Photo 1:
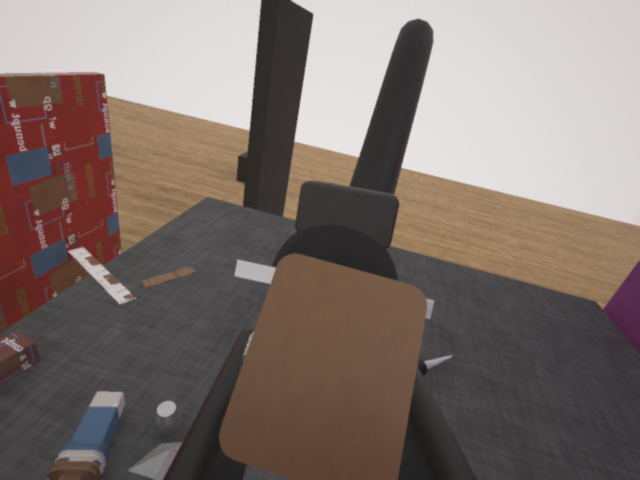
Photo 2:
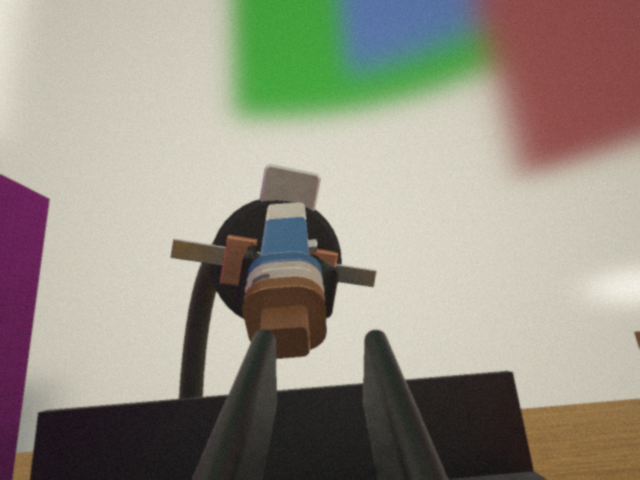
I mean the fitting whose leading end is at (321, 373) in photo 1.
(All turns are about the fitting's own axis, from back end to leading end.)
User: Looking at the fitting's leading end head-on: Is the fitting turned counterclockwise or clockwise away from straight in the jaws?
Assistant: counterclockwise

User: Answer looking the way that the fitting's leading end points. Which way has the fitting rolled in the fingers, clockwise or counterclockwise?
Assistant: clockwise

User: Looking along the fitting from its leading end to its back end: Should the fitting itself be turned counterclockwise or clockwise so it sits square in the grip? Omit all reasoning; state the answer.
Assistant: clockwise
